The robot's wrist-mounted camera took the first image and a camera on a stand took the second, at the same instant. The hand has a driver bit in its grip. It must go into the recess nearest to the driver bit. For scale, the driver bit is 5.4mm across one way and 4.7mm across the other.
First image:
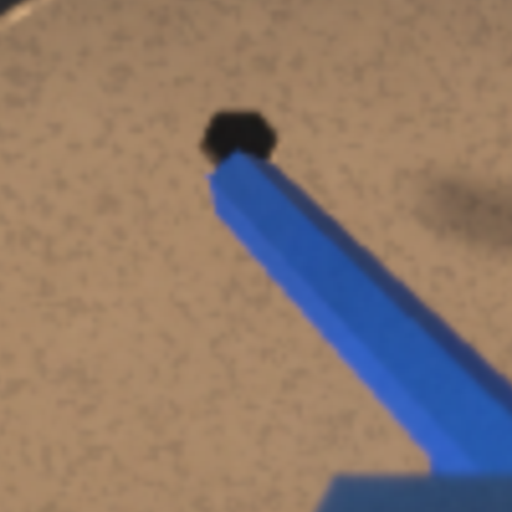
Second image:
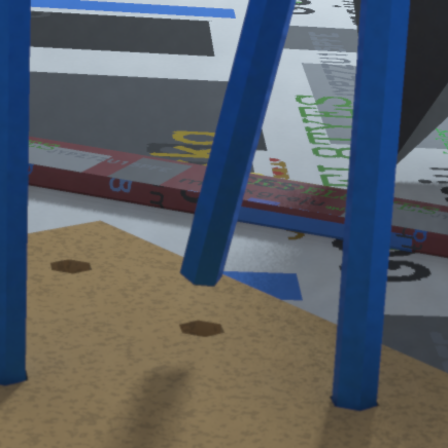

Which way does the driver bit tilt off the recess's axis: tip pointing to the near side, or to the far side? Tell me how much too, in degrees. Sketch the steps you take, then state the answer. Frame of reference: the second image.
If it were straight, the driver bit would be seen about 71° from end-on
It's seen about 58° from end-on
Its tail end leans 71 - 58 = 13° to the near side, so its tip points to the far side
Answer: 13° to the far side

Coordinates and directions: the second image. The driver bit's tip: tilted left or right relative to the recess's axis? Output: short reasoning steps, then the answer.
Tip at (200, 276)
30 mm back along its center line: (256, 61)
If it were straight, that would be at (211, 35)
The difference has a component of 45.6 px right
At about 8.69 px/mm, that's 45.6 / 8.69 = 5.2 mm
Its tail end leans asin(5.2 / 30) = 10° that way, so its tip points left
Answer: left

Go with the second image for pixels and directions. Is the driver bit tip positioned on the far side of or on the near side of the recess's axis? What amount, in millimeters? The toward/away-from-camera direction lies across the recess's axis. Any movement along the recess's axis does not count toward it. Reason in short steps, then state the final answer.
The second image: tip at (200, 276), recess at (201, 328)
The first image: tip at (244, 187), recess at (240, 144)
Let g be the gap along the axis, d the offset away from the second image's camera, and s the offset to the right in the second image
s ≈ -0.5 mm
In the second image it looks 6.3 mm out along the axis: 0.94 g + 0.35 d = 6.3
In the first image it looks 0.4 mm across the axis (right is positive): -1.0 d = 0.4
Solving: g = 6.9 mm, d = -0.4 mm
Answer: 0.4 mm to the near side
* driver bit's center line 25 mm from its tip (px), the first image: (338, 284)
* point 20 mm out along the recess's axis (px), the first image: (233, 258)
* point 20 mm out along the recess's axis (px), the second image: (209, 173)
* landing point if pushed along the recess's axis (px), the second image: (197, 329)
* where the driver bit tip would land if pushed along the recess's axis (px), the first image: (246, 150)

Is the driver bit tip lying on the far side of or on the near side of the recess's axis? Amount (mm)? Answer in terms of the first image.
0.5 mm to the far side

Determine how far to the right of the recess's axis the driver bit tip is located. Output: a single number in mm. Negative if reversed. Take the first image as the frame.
+0.4
